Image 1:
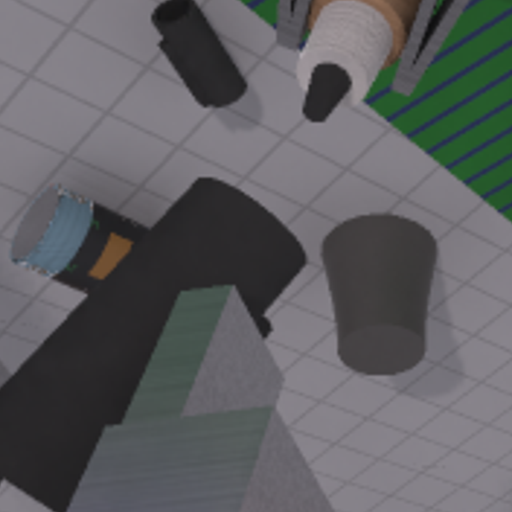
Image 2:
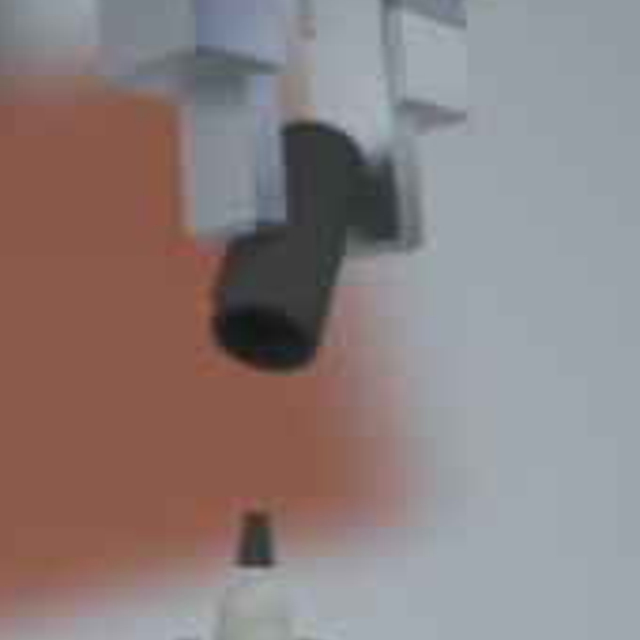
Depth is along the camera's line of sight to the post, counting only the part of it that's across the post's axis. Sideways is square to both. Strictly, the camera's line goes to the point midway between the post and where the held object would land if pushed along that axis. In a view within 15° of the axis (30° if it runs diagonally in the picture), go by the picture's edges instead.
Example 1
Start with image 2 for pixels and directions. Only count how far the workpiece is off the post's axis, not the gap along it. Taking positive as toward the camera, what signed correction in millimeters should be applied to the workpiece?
-1.6 mm

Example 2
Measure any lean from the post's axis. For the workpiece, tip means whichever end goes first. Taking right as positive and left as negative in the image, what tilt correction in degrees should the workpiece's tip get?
13°

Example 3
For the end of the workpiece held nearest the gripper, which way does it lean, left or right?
right

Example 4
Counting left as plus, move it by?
0.7 mm

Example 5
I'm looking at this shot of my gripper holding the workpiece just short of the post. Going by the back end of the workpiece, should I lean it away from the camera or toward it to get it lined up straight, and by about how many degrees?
Toward the camera, 27°
